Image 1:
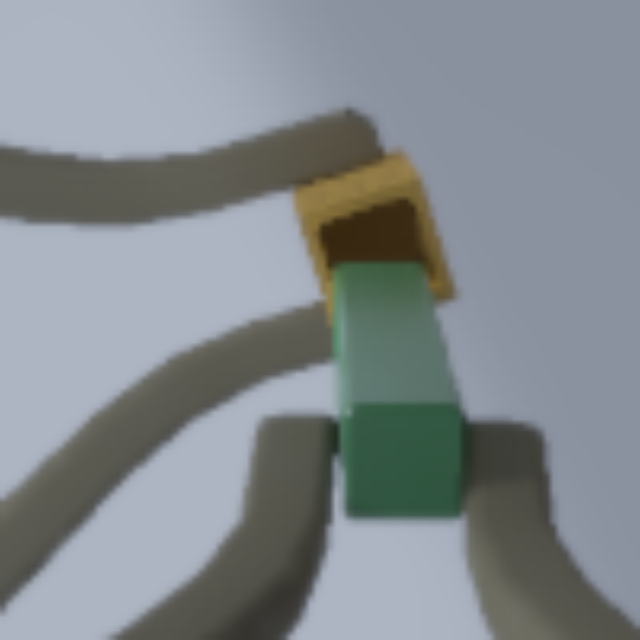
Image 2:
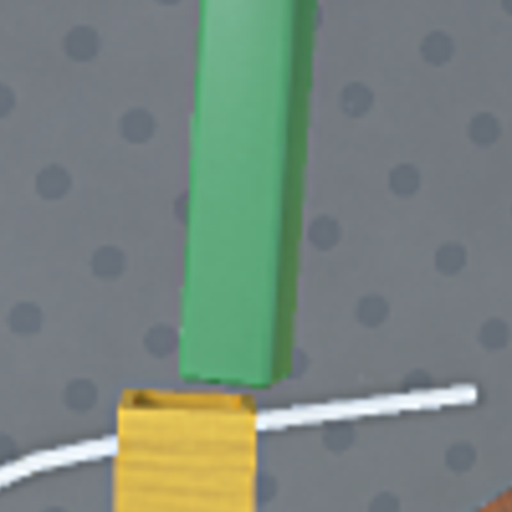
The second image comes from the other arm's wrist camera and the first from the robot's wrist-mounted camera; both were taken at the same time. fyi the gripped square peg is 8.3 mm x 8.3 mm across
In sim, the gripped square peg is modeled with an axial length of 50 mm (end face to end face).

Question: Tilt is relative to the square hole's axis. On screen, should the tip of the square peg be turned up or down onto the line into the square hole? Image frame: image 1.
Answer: down
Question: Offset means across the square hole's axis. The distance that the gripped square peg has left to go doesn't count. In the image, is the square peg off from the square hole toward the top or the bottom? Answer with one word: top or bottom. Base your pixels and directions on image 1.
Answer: bottom
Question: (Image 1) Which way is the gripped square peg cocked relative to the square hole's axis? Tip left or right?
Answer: Right
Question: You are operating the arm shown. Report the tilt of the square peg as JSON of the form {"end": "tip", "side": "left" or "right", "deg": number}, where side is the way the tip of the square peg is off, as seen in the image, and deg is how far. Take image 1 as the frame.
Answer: {"end": "tip", "side": "right", "deg": 2}
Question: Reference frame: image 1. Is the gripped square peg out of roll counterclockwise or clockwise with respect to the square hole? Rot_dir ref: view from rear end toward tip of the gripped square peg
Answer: Clockwise
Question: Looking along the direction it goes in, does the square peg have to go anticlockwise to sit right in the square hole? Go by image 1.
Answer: Yes
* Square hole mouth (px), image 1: (378,258)
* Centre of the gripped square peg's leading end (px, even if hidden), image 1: (379,308)
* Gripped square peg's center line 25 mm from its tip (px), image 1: (390,375)
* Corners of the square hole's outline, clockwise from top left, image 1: (313,225), (412,193), (442,290), (344,321)
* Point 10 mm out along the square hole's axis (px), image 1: (385,276)
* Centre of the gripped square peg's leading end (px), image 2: (235,378)
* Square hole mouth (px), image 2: (188,400)
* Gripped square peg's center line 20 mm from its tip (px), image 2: (250,149)
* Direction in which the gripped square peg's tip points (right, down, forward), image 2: [-0.06, 0.95, 0.32]
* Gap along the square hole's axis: 2.4 mm
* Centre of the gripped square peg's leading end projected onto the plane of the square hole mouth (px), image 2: (234,404)
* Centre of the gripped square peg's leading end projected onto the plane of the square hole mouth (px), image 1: (378,303)
